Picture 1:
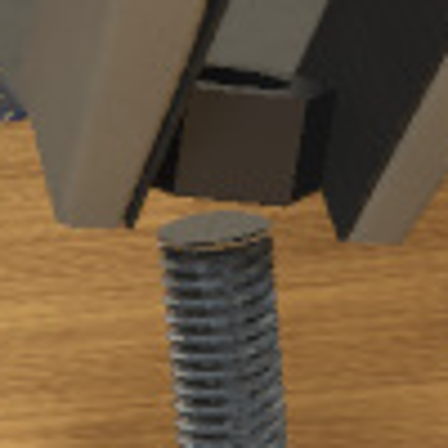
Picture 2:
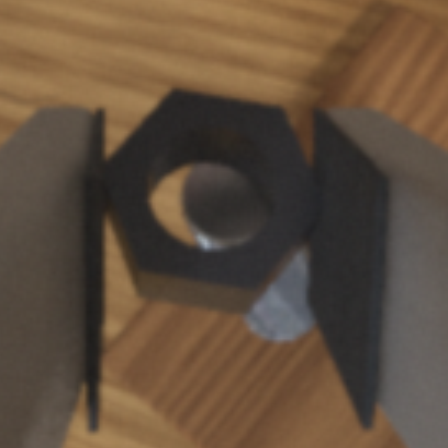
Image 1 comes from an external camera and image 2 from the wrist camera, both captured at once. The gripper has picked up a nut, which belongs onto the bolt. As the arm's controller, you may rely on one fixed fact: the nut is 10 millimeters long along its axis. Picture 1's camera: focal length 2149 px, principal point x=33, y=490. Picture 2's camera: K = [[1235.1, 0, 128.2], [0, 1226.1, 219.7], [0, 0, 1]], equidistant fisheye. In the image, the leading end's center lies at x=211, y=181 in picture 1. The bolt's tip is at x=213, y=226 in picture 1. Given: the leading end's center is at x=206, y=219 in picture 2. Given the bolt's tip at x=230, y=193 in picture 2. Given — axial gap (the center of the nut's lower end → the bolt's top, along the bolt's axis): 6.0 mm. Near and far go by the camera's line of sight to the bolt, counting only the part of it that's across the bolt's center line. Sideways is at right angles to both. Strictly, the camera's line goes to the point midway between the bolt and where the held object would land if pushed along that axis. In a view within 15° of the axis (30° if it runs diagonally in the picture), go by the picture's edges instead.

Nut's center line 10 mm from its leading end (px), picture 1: x=226, y=78
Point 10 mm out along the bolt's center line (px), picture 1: x=205, y=128
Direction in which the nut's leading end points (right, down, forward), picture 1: [-0.12, 0.94, 0.33]
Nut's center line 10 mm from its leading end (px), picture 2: x=213, y=187
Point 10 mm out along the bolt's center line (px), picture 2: x=214, y=159
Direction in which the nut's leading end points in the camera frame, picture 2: [0.00, 0.31, 0.95]
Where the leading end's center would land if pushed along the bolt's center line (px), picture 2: x=216, y=237
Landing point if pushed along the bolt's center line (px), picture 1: x=216, y=240
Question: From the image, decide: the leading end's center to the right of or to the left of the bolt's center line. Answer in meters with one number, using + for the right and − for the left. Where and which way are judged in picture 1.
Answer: 0.0002
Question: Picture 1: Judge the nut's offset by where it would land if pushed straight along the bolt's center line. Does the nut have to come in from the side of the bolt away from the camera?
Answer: No
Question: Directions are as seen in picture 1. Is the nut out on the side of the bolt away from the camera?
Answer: No
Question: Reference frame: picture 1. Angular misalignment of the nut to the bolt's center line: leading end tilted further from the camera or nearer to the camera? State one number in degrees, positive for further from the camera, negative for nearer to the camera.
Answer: -4
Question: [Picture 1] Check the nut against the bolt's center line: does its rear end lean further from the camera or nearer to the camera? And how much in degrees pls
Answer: 4° further
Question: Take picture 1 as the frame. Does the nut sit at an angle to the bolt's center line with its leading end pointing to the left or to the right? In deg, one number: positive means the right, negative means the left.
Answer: -13
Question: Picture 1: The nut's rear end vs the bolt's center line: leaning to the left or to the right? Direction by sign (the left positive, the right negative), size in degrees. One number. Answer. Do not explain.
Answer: -13
